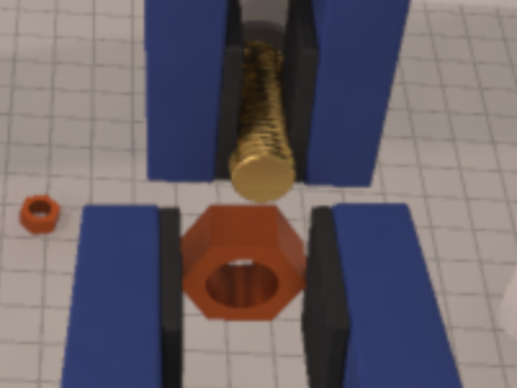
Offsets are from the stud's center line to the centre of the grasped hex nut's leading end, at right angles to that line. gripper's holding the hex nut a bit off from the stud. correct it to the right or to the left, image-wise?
to the right

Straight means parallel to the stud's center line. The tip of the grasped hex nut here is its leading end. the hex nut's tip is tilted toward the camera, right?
yes

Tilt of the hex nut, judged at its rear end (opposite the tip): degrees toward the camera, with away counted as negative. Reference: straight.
-5°
